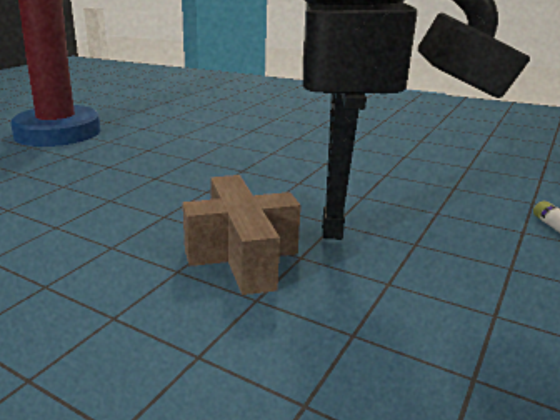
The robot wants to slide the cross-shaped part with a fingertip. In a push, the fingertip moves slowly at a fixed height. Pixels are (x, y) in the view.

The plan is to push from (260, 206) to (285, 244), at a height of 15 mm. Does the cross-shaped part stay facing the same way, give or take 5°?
No.
